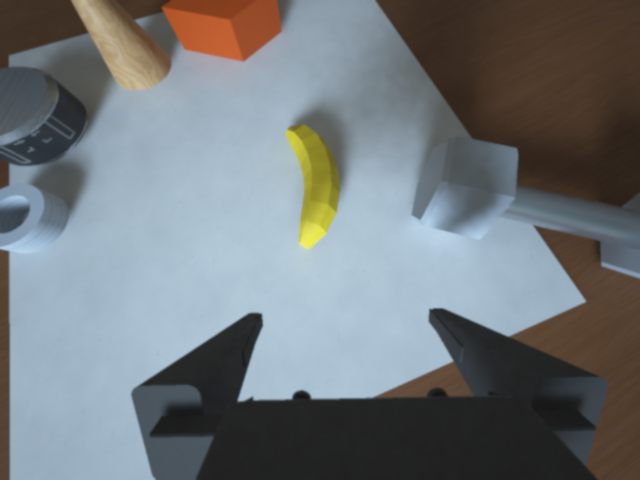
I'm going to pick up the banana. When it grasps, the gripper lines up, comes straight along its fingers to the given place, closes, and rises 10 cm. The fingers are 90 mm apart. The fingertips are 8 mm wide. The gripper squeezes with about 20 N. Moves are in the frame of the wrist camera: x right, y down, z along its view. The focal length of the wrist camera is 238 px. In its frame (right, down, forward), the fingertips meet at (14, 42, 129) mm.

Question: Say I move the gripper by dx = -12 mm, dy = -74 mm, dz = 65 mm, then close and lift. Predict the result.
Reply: It's held firmly, and lifts cleanly.

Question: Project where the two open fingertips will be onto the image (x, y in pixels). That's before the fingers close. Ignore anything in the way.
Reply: (267, 202) and (377, 198)

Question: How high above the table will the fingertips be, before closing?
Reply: 8 mm

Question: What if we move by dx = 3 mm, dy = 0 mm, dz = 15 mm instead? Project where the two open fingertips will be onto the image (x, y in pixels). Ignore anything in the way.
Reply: (274, 310) and (422, 306)

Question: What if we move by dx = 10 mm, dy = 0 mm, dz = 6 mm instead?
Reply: (283, 315) and (442, 311)

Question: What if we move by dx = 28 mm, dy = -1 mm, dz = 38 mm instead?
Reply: (315, 299) and (444, 296)

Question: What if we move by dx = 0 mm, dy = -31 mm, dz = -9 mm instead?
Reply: (258, 265) and (436, 259)

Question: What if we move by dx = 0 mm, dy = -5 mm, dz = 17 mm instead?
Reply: (269, 302) and (416, 298)

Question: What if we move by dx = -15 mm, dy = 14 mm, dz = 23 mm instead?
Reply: (248, 328) and (388, 325)
